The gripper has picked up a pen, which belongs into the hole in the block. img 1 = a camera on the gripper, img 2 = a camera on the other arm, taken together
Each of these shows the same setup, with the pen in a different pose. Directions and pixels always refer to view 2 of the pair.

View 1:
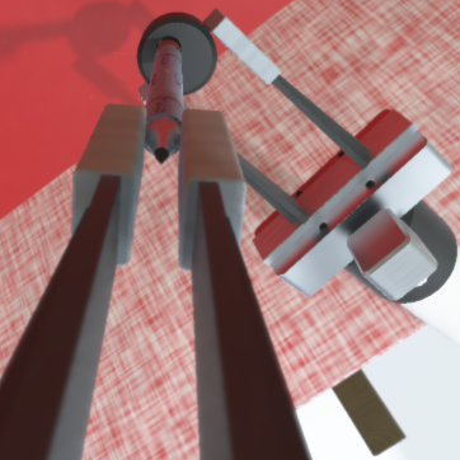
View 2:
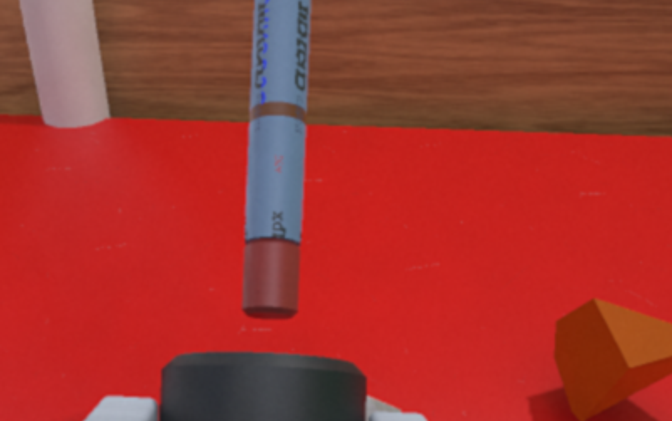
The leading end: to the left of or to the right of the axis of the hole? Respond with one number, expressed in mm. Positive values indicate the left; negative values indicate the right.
0.0
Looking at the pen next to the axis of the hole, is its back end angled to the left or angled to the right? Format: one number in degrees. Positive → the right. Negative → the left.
0

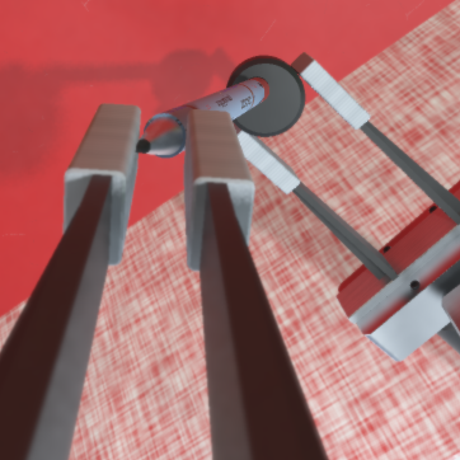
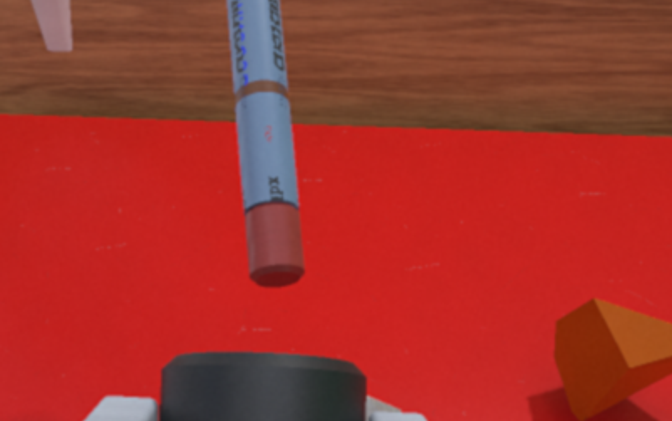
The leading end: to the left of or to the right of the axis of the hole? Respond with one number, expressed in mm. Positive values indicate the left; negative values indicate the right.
-1.2
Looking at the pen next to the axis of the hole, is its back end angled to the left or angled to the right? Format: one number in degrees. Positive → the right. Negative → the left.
-7

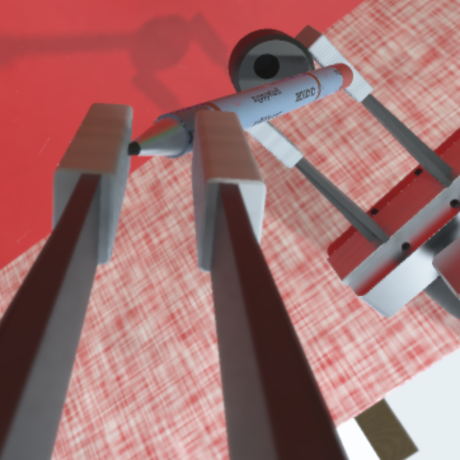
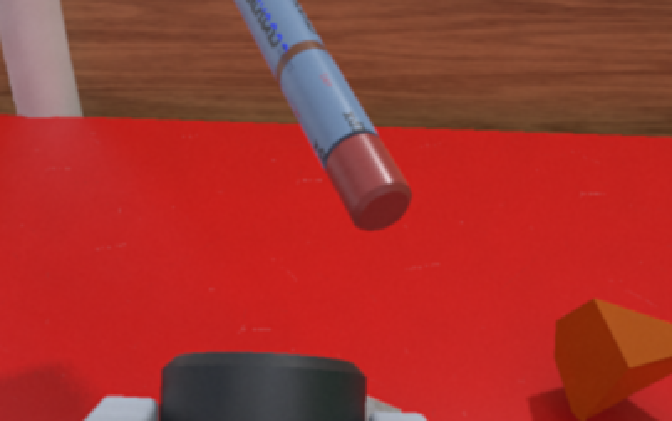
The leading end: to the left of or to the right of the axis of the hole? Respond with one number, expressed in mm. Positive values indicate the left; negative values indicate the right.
-19.1
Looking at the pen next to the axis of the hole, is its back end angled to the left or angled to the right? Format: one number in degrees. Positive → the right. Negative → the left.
-23

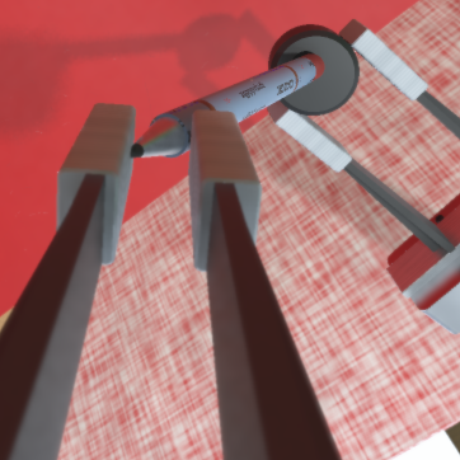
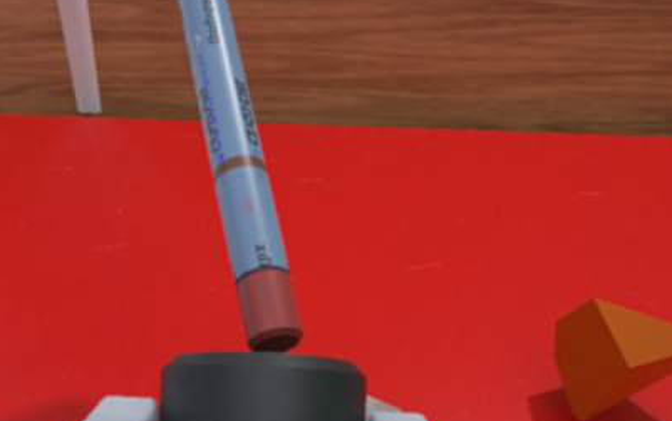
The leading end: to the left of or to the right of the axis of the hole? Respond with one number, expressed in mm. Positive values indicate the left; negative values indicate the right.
-1.5
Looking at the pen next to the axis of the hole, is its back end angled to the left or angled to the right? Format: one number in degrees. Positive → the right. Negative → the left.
-13
